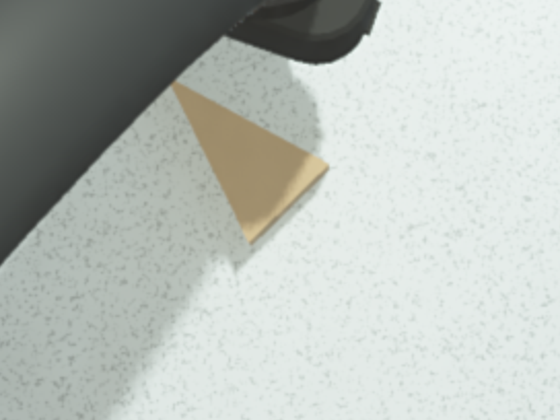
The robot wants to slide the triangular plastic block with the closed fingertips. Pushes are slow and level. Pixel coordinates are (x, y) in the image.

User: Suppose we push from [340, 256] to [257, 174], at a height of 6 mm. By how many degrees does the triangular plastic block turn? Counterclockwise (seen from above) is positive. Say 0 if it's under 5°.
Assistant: 0
